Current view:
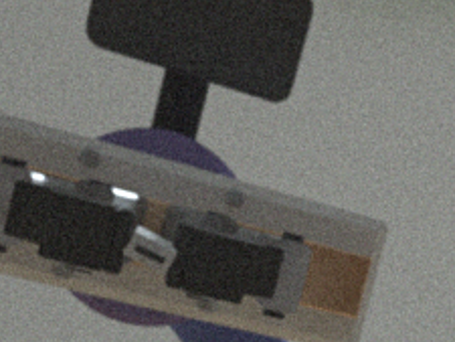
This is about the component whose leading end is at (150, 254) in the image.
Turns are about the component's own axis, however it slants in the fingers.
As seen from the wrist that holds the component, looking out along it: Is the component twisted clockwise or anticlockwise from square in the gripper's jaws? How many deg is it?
Anticlockwise, 14.2°

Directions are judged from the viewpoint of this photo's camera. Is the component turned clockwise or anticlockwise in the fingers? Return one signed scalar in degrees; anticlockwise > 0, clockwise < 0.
-14.2

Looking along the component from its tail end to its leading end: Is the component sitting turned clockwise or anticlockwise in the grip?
Anticlockwise
